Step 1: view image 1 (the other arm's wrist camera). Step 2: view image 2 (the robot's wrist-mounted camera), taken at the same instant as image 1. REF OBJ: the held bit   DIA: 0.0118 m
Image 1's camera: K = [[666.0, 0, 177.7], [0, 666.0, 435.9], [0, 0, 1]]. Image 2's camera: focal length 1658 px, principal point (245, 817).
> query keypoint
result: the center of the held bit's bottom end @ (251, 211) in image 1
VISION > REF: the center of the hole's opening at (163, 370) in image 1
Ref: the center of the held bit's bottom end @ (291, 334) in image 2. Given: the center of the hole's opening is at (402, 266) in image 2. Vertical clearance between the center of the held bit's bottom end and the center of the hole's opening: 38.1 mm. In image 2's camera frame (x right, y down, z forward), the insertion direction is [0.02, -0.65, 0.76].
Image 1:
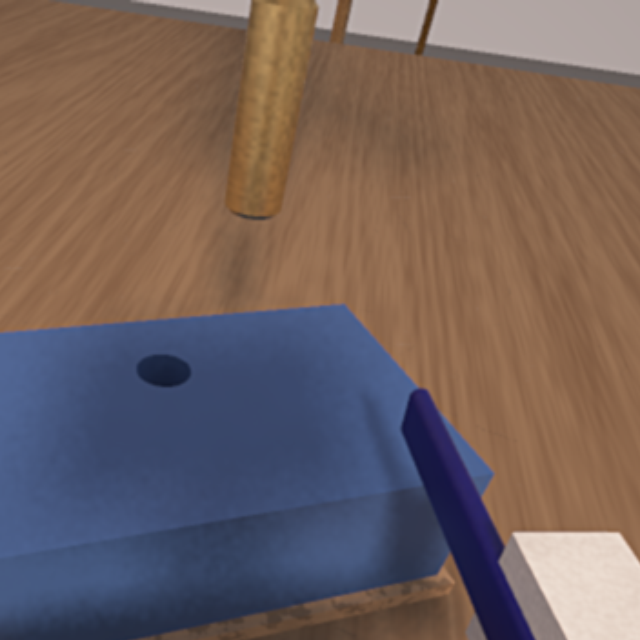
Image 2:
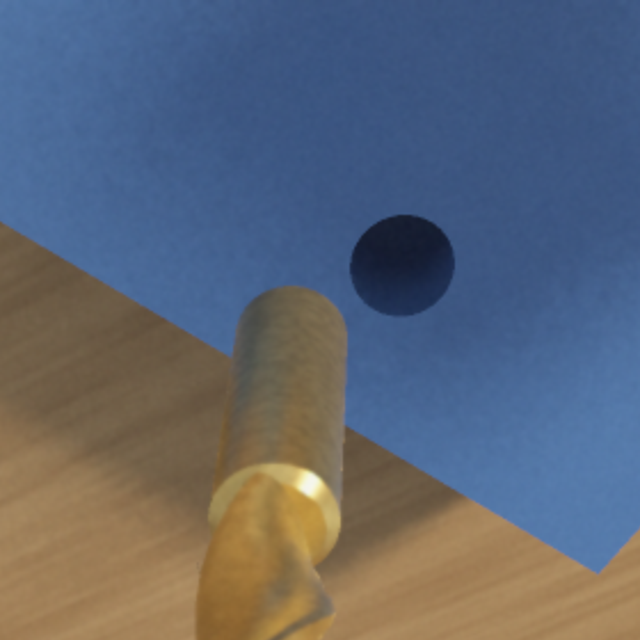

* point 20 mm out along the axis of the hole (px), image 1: (170, 295)
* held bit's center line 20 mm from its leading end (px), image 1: (268, 106)
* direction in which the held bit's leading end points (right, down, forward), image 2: [0.06, -0.67, 0.74]
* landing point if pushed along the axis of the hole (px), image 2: (290, 201)
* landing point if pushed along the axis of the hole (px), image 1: (227, 362)
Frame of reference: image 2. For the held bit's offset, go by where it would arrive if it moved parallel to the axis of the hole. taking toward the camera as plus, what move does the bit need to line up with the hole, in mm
-10 mm
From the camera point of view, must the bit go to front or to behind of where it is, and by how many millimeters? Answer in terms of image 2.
To behind, 10 mm
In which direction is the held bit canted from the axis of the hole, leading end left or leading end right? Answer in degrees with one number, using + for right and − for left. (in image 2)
3
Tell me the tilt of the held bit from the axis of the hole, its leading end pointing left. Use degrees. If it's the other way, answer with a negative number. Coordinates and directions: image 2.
-3
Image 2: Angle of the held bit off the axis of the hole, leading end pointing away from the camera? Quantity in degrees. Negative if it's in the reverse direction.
-2
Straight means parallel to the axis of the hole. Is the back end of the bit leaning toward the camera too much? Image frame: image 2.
No
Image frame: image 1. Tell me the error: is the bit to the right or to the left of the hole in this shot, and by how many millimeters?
To the right, 15 millimeters
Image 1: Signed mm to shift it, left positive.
15 mm
